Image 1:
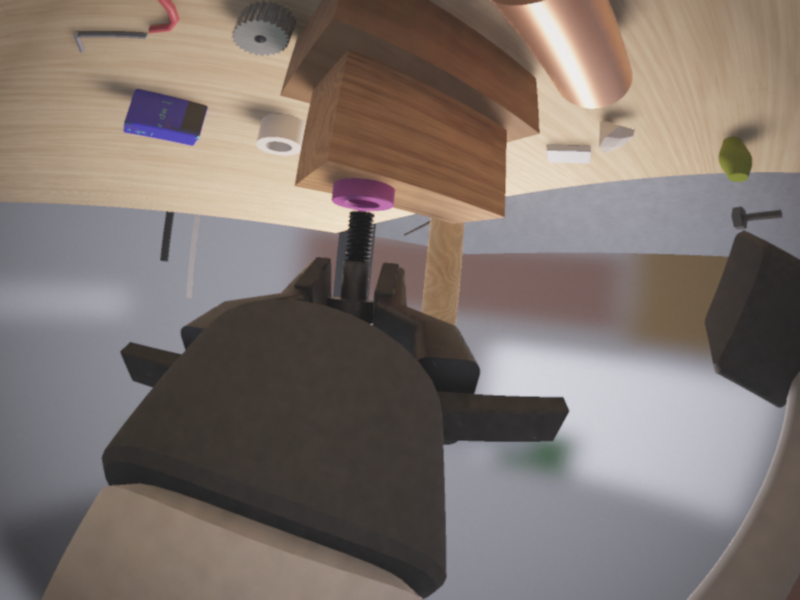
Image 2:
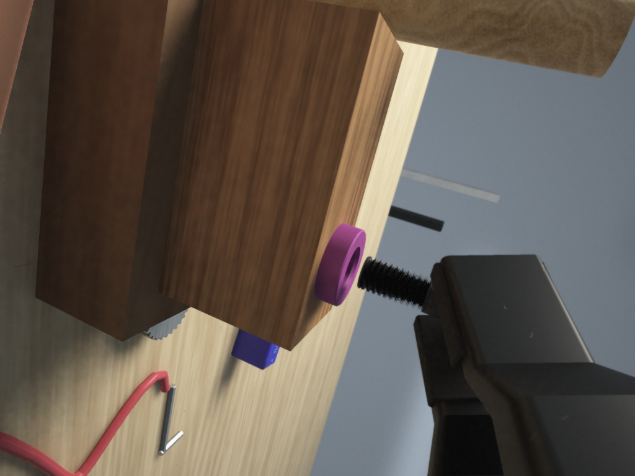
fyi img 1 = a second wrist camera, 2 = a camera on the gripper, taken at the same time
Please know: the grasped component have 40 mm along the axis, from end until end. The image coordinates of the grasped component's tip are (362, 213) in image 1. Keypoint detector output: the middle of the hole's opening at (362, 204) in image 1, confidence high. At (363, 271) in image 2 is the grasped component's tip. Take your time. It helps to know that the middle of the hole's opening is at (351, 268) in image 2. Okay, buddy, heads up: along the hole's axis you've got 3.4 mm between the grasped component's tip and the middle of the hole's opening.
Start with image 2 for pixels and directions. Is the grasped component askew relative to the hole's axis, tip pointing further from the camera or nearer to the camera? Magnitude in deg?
0°

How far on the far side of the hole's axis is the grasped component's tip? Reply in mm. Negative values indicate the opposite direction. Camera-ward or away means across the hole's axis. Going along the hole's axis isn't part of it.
-0.2

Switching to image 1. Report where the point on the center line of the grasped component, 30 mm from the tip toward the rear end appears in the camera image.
(353, 295)

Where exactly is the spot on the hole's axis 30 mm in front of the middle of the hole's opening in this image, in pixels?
(353, 285)

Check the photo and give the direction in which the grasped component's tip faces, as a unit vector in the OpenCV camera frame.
[0.09, -0.99, -0.04]

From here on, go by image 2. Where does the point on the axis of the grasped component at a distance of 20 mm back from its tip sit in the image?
(433, 297)

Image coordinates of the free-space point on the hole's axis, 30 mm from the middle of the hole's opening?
(457, 307)

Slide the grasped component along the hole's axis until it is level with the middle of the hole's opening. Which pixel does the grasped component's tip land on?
(351, 267)

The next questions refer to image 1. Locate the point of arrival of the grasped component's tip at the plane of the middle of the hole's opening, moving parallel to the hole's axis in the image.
(363, 204)
